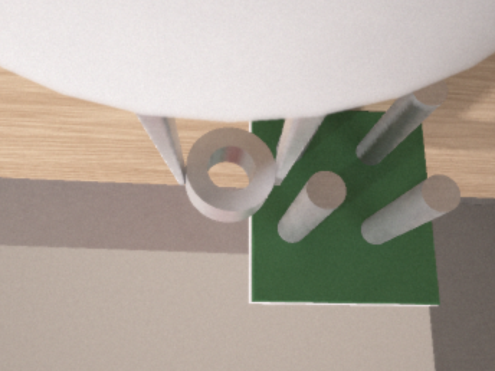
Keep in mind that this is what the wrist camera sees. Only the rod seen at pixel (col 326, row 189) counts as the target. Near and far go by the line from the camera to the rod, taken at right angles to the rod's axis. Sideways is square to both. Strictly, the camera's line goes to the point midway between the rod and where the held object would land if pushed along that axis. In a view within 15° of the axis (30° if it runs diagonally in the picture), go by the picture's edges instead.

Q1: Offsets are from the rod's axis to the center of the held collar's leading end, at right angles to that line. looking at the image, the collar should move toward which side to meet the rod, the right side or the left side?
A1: the right side

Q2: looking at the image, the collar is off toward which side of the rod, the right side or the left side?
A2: the left side

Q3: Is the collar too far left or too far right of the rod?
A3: left

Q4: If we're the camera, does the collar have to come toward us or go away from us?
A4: away from us
